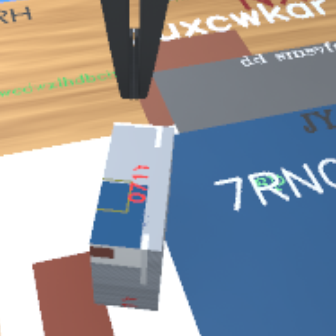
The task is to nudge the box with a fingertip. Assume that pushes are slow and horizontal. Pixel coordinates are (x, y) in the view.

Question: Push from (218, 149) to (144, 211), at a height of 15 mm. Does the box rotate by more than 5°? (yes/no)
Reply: yes
